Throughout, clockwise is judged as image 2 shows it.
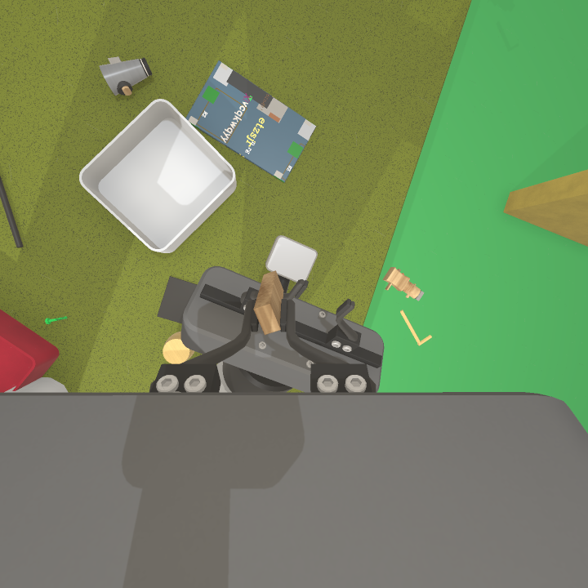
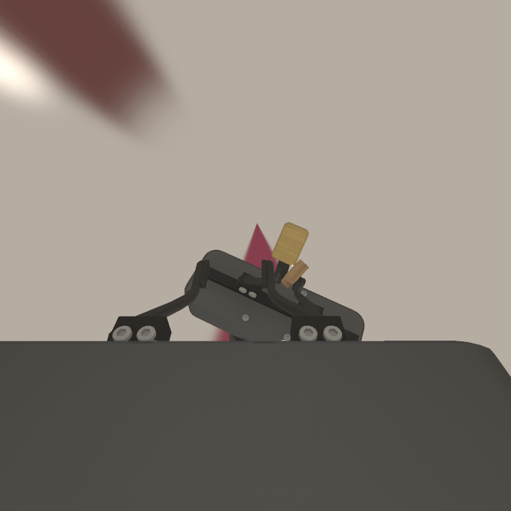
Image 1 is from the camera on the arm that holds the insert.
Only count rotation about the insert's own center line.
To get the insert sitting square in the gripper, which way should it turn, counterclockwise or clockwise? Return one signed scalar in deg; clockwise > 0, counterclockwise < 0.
-19.2
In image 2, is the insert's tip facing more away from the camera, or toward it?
Toward
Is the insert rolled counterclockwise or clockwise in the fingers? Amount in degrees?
Clockwise, 19.2°
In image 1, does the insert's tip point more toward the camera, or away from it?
Away
